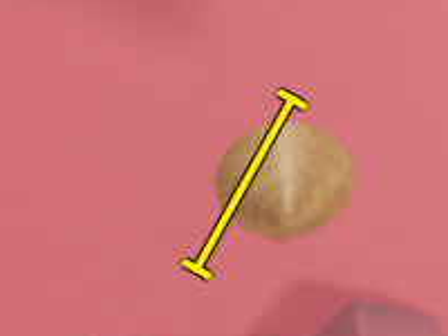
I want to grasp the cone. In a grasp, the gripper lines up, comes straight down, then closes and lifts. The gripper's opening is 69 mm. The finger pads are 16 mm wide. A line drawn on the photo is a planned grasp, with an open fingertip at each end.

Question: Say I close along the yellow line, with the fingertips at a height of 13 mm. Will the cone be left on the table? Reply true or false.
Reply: true
